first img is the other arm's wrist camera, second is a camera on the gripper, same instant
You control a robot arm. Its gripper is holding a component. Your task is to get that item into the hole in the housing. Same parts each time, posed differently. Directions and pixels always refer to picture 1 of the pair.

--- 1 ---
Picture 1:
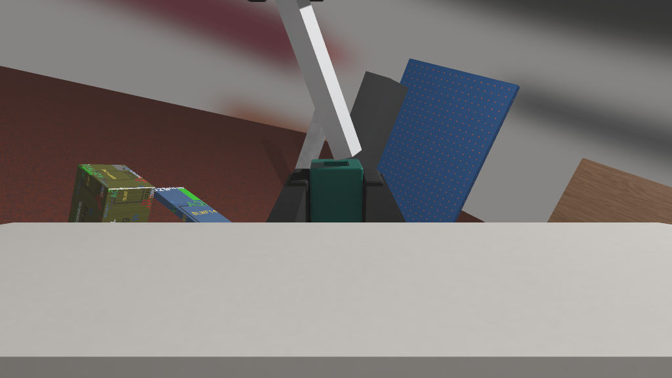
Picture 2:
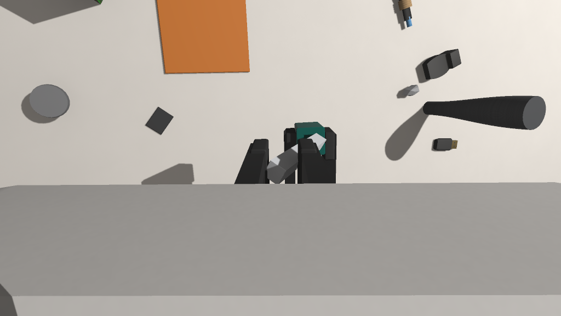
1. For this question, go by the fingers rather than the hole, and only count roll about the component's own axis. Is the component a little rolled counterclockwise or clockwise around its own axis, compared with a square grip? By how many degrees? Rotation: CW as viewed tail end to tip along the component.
30.1° clockwise

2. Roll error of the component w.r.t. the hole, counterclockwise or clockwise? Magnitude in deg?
33.0° clockwise

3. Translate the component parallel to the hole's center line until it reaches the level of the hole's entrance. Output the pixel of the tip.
[348, 163]

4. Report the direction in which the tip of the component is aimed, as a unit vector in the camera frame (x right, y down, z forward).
[0.34, 0.90, 0.26]

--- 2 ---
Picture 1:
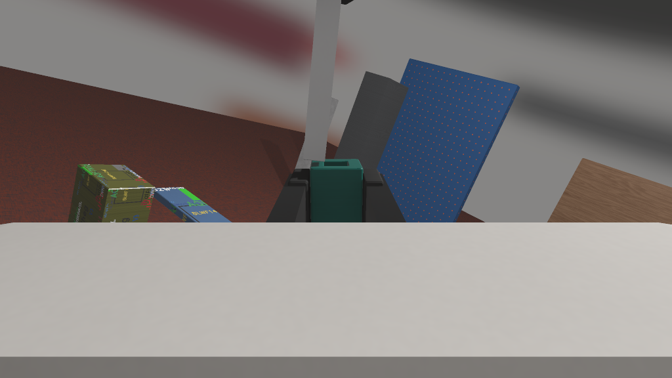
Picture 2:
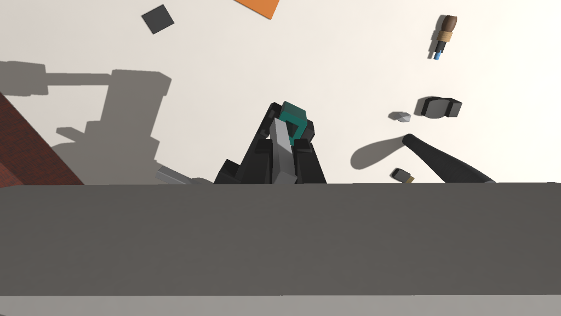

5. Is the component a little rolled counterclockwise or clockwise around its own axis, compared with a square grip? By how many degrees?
26.6° clockwise

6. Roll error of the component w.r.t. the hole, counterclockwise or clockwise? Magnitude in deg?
0.7° clockwise

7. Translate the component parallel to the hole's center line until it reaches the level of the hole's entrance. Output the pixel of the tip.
[314, 163]

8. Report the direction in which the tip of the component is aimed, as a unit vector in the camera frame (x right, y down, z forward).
[-0.11, 0.96, 0.26]

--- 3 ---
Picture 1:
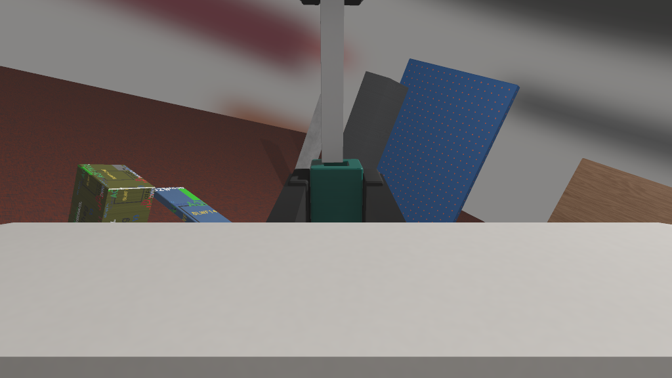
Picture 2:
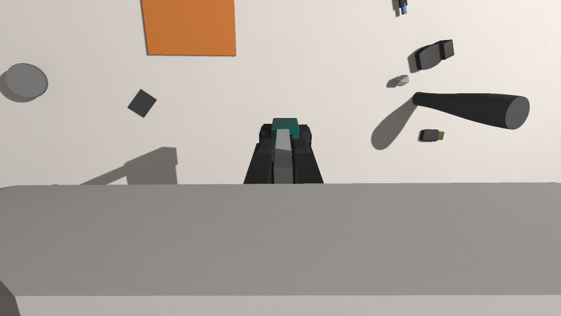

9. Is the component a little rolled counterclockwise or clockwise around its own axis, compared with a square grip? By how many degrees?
1.5° counterclockwise

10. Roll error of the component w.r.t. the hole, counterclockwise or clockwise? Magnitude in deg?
1.5° counterclockwise

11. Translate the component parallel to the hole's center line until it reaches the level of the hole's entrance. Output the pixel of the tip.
[331, 161]

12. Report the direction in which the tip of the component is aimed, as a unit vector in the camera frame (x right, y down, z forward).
[0.00, 0.97, 0.26]

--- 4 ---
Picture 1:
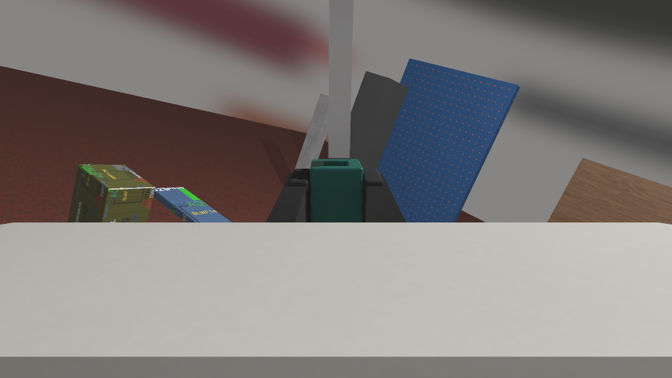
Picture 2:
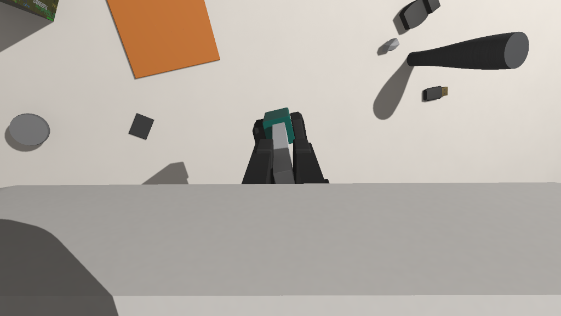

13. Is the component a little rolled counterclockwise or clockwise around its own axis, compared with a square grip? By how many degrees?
12.0° counterclockwise

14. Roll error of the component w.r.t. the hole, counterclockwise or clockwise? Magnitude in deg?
0.6° clockwise

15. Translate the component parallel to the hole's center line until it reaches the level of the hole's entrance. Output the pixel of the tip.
[338, 161]

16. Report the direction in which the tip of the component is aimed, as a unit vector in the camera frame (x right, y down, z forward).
[-0.01, 0.95, 0.31]

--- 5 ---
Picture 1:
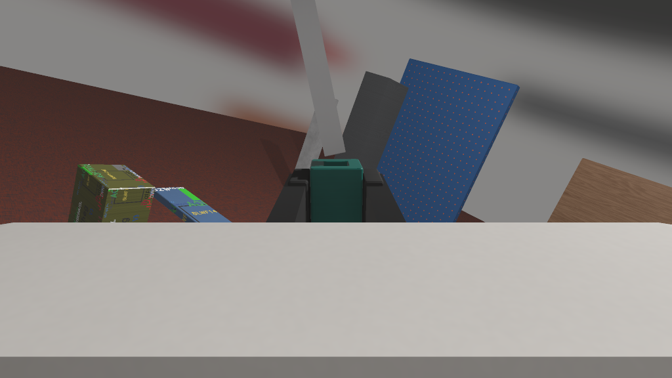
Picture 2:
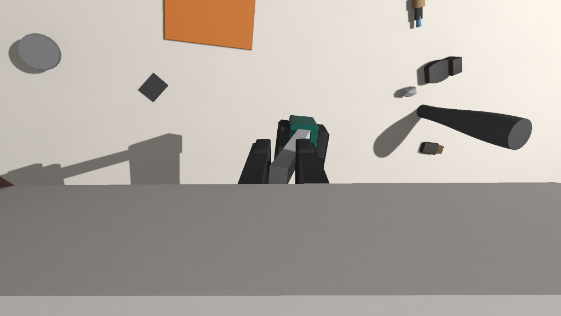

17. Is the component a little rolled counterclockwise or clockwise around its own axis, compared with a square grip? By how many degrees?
4.9° clockwise

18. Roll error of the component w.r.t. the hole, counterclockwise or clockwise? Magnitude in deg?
0.9° counterclockwise

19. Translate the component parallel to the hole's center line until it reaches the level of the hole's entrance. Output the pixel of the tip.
[334, 161]

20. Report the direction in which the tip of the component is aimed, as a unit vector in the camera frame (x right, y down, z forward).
[0.20, 0.94, 0.28]

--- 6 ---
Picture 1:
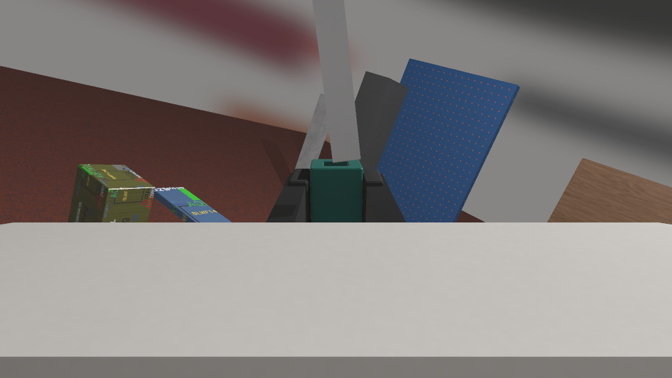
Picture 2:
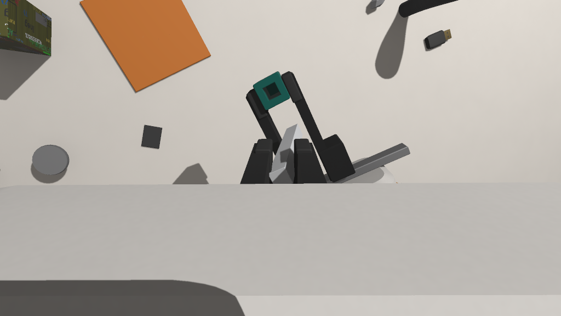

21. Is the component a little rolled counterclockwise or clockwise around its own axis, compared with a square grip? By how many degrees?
26.4° counterclockwise

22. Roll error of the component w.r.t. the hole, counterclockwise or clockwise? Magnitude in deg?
0.4° clockwise

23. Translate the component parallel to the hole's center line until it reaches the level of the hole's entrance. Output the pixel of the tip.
[346, 182]

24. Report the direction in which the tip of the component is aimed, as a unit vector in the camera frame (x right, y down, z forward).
[0.12, 0.96, 0.25]
